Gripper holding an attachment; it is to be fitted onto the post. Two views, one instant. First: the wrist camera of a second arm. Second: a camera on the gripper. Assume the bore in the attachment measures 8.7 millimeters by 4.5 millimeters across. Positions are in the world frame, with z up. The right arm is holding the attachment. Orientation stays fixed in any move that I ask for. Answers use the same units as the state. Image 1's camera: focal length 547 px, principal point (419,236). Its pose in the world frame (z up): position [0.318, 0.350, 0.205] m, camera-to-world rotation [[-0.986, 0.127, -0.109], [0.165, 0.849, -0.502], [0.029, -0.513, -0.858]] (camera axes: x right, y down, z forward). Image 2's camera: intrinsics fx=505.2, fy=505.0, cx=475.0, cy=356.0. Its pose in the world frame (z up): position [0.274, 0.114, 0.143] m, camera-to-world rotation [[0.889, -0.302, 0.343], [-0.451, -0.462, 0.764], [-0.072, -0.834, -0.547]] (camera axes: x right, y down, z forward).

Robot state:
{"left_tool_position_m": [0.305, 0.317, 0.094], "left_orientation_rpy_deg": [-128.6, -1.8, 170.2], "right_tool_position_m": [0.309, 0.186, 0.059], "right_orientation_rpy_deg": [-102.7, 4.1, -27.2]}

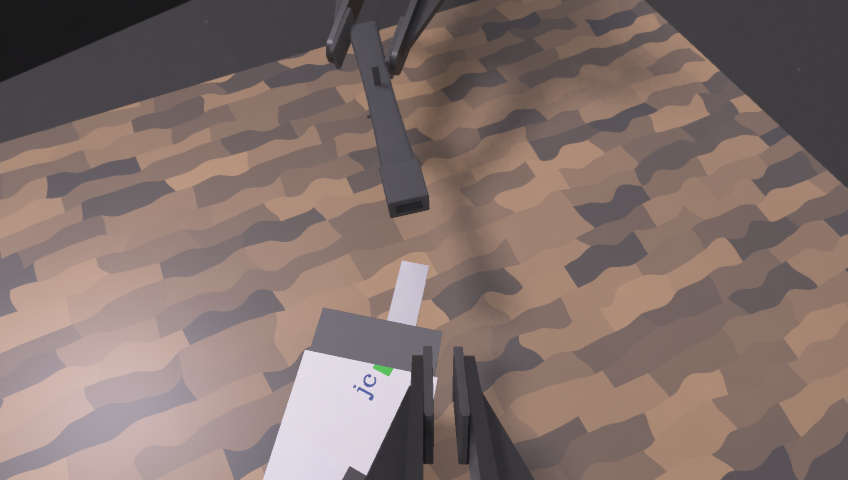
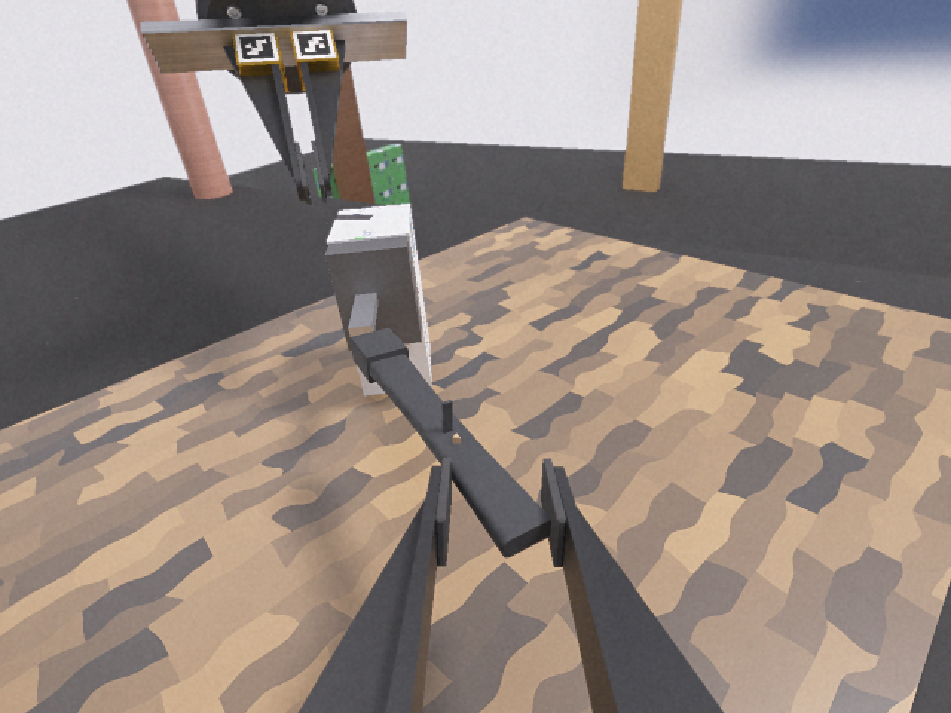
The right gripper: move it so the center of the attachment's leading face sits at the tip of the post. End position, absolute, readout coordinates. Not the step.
[0.310, 0.205, 0.054]
